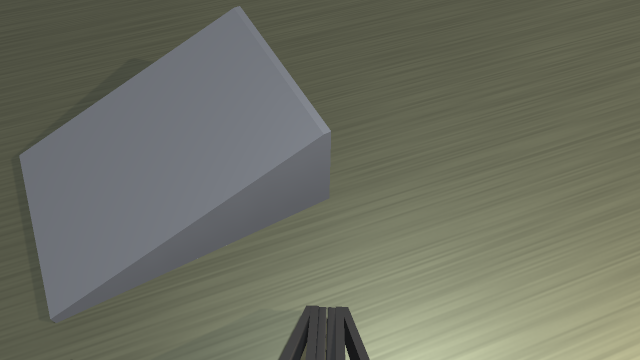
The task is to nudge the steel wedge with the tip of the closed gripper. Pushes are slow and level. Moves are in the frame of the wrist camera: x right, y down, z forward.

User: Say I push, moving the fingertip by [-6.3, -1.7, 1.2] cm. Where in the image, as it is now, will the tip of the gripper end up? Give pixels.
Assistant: [85, 239]

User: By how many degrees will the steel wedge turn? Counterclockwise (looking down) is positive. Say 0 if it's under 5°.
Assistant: -22
